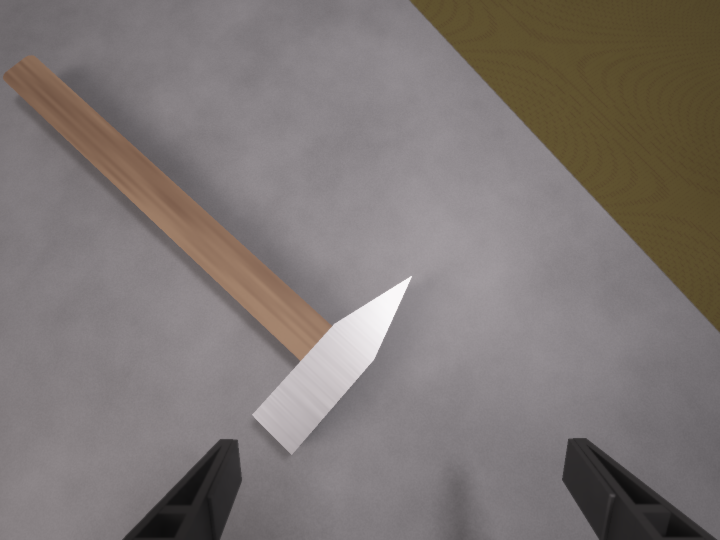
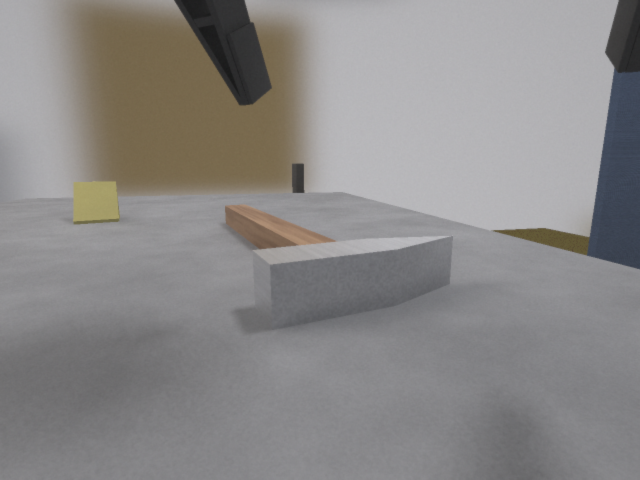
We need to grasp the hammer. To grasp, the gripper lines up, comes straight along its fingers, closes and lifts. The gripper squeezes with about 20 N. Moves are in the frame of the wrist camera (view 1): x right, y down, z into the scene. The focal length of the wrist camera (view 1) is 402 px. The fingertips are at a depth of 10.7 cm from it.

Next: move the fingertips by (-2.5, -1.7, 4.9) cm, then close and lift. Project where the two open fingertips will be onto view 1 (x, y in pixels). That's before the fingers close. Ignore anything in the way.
(214, 356) and (435, 355)

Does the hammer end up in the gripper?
No.
